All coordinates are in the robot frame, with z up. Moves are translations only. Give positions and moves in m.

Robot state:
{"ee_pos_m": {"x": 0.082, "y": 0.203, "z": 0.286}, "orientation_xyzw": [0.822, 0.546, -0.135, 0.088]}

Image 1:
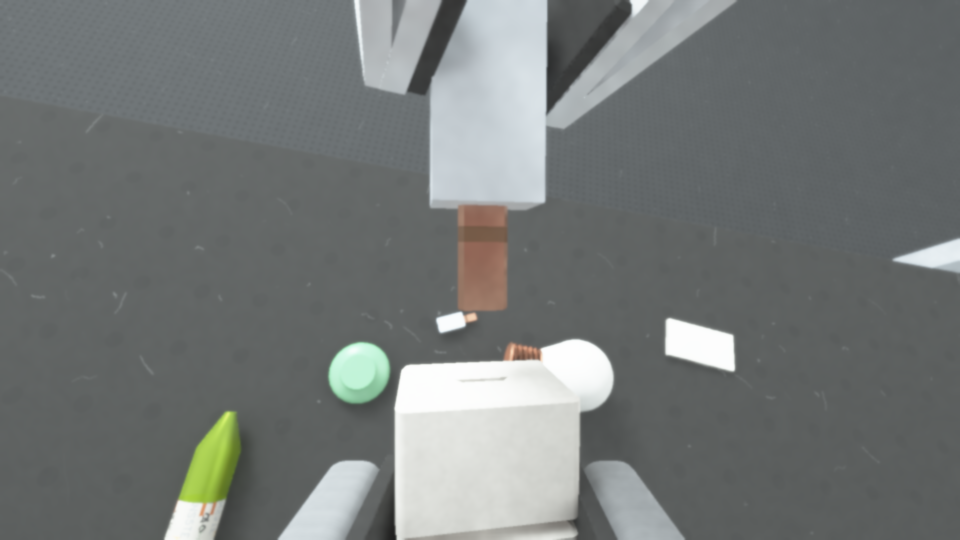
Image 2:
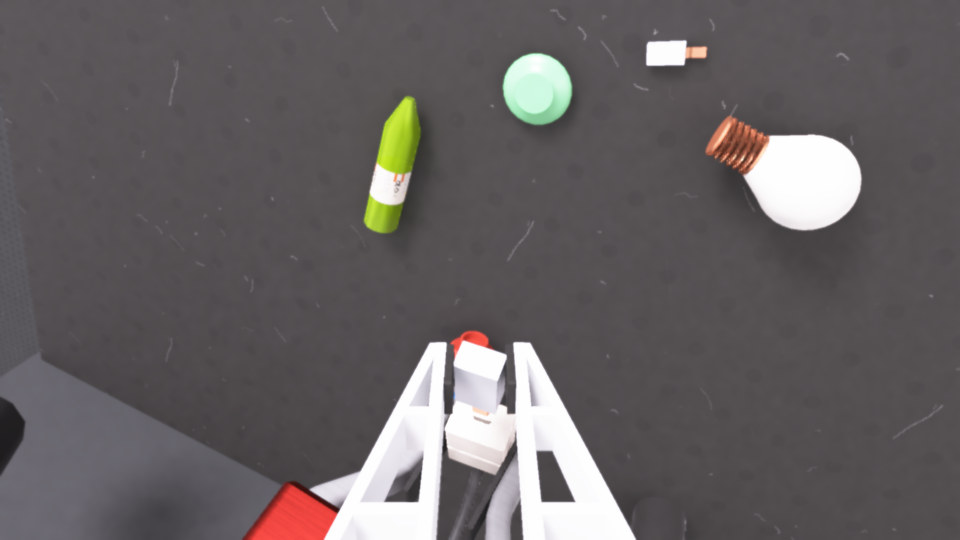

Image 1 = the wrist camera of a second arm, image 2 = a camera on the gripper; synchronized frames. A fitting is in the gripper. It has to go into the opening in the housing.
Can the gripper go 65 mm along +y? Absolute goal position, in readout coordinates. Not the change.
{"x": 0.082, "y": 0.268, "z": 0.286}
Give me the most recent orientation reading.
[0.822, 0.546, -0.135, 0.088]
